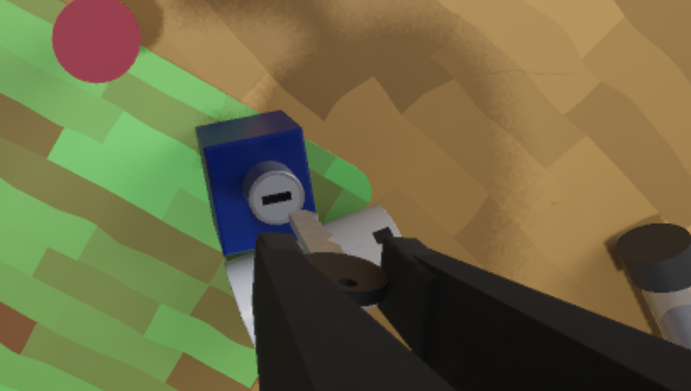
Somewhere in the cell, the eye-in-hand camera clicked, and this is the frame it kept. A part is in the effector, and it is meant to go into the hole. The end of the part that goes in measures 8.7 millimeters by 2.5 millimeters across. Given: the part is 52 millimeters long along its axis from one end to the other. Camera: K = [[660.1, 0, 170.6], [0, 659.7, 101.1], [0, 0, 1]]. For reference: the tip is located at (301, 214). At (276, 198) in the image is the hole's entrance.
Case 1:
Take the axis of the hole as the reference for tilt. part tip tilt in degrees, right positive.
2
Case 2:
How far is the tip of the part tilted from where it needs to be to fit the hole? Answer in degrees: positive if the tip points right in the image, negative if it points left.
+2°
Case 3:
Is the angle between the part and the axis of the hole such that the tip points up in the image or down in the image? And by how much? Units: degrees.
0°
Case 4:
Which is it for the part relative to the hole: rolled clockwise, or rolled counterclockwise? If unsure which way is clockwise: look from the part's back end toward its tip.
clockwise
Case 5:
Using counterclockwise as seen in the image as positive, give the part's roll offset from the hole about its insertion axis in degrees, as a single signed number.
-14
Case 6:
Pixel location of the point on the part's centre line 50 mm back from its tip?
(349, 294)
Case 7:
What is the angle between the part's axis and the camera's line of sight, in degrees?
23°
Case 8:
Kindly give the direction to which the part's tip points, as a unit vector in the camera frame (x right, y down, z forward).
[-0.01, -0.17, 0.98]
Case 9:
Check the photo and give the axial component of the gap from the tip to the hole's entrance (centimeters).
1.52 cm
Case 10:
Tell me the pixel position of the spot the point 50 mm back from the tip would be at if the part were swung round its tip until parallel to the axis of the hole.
(358, 293)
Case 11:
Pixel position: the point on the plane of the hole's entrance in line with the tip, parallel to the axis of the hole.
(290, 197)
